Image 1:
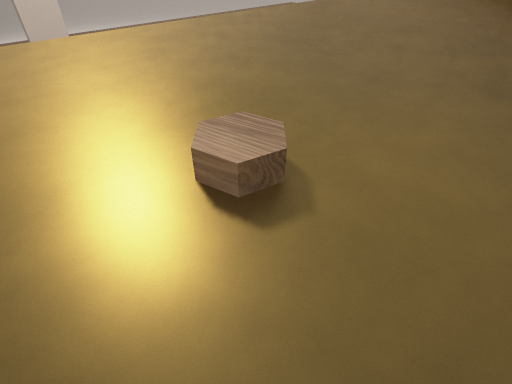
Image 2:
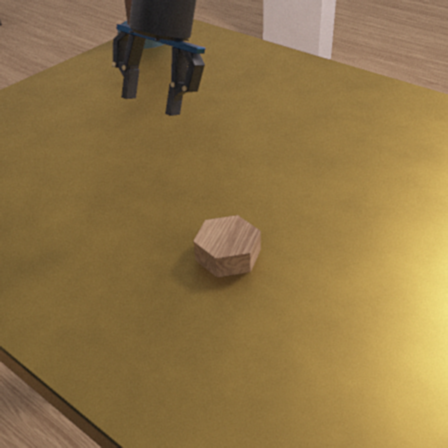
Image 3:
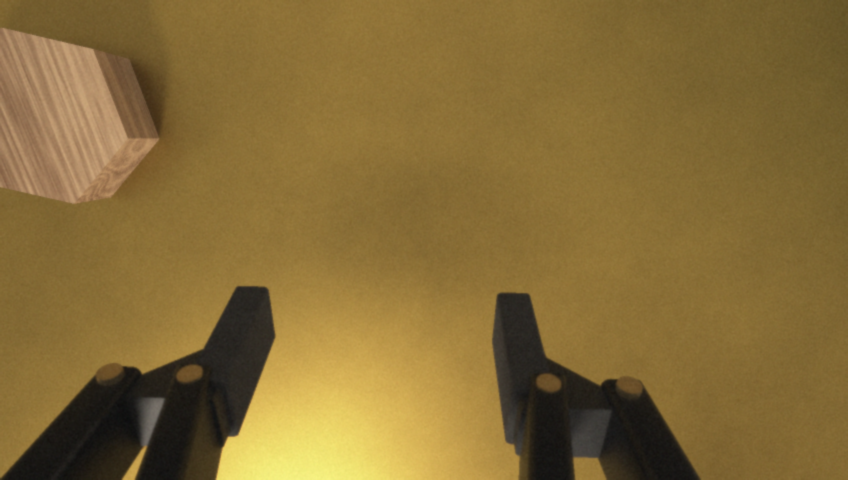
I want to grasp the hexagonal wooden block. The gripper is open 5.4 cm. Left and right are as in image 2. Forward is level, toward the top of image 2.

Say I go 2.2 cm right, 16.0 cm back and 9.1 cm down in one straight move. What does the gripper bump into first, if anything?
Nothing
